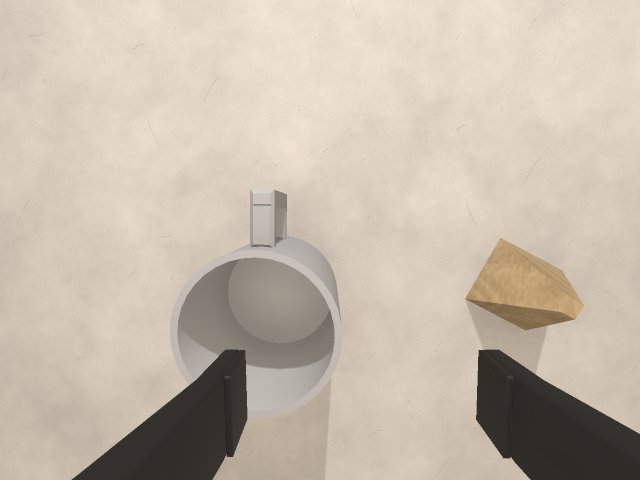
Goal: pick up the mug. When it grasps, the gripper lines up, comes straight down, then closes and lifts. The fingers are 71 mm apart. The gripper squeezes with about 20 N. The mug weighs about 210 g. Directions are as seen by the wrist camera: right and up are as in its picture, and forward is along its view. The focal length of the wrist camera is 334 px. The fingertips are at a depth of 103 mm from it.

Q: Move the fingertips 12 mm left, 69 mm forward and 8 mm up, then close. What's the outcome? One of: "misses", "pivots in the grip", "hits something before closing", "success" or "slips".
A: success

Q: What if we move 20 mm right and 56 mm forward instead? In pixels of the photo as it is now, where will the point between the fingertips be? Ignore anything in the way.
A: [388, 333]

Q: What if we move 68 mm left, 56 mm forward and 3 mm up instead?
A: [205, 328]
